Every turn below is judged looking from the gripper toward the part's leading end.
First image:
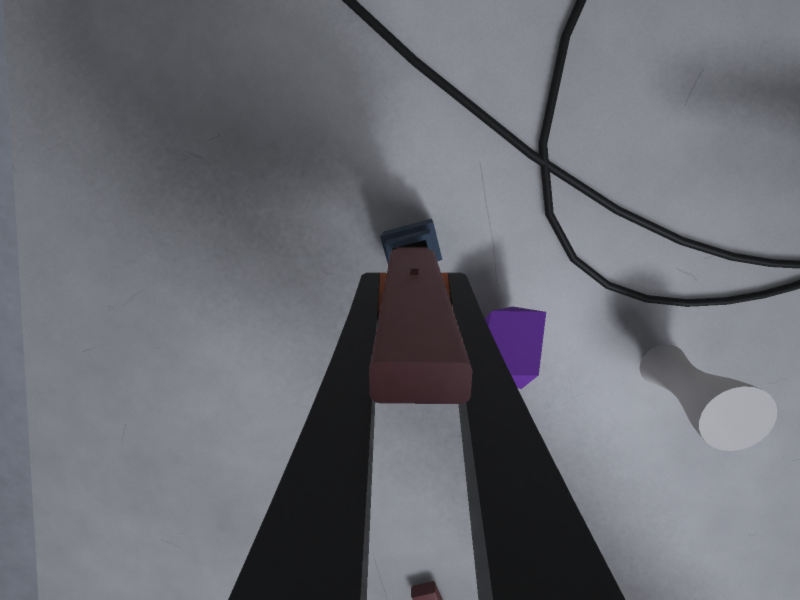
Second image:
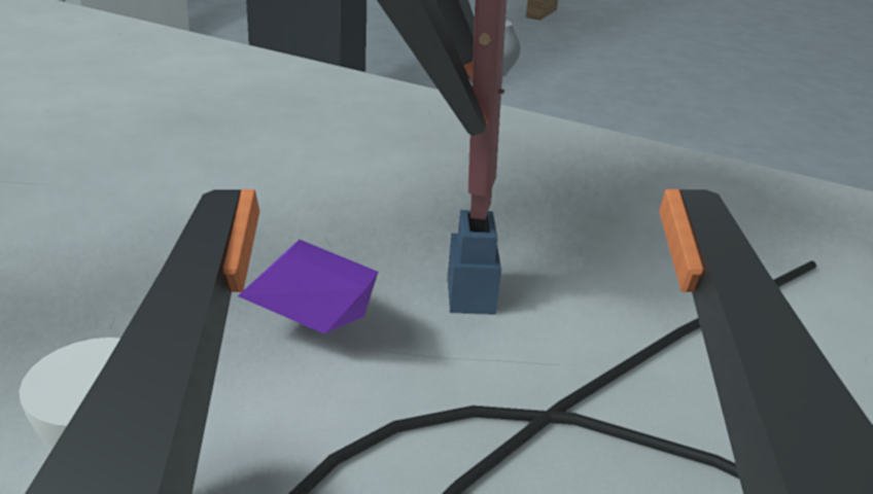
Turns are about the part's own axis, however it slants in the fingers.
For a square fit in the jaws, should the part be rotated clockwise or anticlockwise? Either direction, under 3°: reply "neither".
neither
